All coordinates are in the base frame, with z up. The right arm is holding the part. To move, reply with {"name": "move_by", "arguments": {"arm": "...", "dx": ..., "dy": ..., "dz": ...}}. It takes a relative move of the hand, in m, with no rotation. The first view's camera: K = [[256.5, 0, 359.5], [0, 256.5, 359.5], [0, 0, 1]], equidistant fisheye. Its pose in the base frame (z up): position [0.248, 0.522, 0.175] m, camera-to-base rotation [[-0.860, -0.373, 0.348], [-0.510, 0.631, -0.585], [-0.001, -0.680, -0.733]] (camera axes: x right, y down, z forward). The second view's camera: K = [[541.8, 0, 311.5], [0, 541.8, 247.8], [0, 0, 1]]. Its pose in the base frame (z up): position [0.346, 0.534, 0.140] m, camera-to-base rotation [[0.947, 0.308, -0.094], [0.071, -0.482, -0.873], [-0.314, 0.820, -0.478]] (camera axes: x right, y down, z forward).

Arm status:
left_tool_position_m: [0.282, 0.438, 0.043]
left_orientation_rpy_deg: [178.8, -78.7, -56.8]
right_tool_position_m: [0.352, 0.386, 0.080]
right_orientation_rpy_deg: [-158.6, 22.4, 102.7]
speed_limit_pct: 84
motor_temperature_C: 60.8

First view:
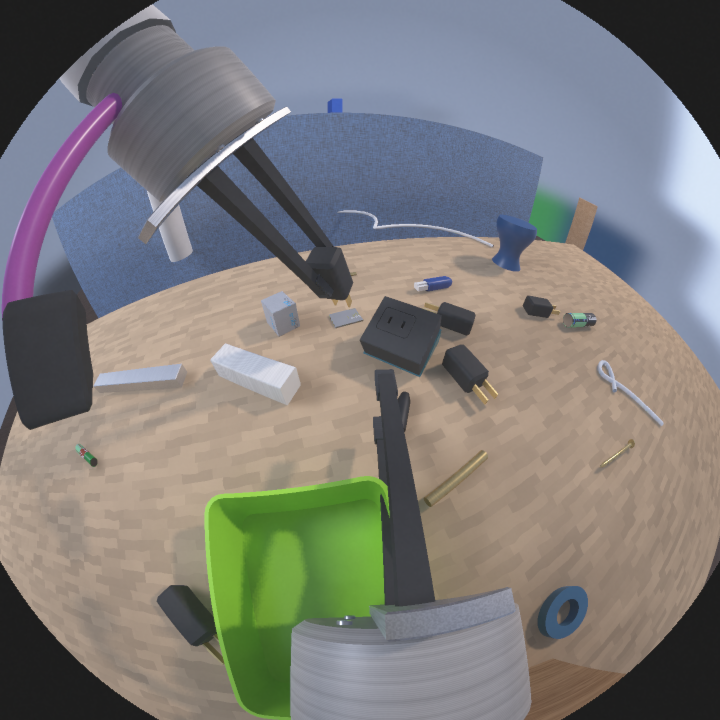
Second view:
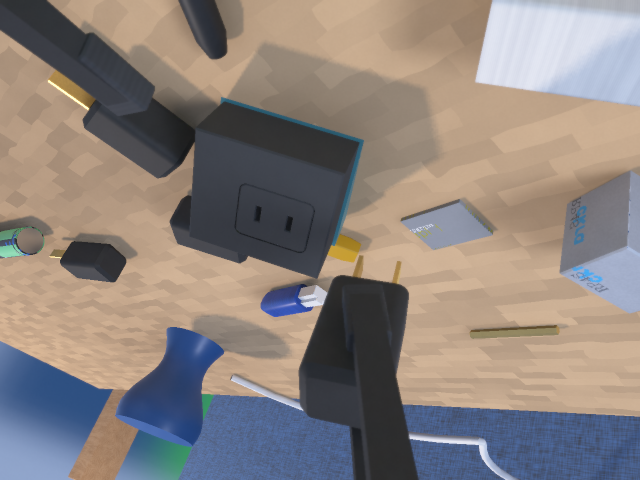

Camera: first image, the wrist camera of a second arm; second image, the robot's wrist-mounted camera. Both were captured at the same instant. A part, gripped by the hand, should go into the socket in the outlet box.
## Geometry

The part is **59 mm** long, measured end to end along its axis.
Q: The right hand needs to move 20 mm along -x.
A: {"name": "move_by", "arguments": {"arm": "right", "dx": -0.020, "dy": 0.000, "dz": 0.000}}

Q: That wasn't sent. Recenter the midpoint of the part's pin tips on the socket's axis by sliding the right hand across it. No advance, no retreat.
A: {"name": "move_by", "arguments": {"arm": "right", "dx": -0.043, "dy": -0.009, "dz": 0.004}}

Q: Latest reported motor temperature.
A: 60.8 C
